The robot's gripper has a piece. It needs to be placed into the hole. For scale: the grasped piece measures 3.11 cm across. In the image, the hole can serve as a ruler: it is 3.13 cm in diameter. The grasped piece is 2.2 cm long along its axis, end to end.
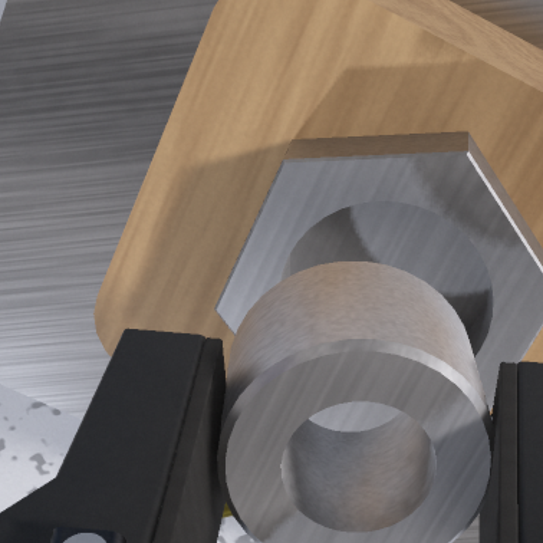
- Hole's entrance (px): (385, 304)
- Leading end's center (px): (351, 374)
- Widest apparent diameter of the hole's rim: 214 px
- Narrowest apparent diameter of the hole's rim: 195 px
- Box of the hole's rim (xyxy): [279, 201, 492, 397]
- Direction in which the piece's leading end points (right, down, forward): [-0.08, -0.48, 0.88]
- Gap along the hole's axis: 24 mm
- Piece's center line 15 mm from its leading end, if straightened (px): (340, 434)
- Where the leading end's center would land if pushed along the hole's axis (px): (365, 299)

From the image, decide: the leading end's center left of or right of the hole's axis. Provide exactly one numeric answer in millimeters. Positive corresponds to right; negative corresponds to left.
-3

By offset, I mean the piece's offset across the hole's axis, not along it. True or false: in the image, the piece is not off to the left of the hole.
False
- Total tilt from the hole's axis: 7 degrees
